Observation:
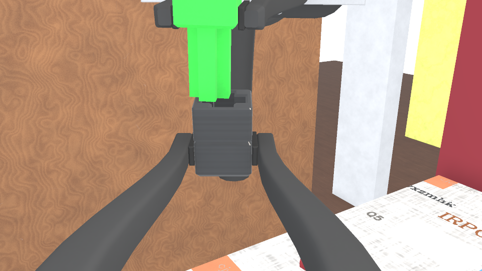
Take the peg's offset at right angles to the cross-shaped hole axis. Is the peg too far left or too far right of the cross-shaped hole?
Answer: left
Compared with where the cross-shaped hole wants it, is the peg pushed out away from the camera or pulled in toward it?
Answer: Pushed out
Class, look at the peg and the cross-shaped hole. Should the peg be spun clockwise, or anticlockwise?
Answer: anticlockwise
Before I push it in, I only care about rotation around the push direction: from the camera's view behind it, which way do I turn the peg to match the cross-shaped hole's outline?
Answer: Counterclockwise
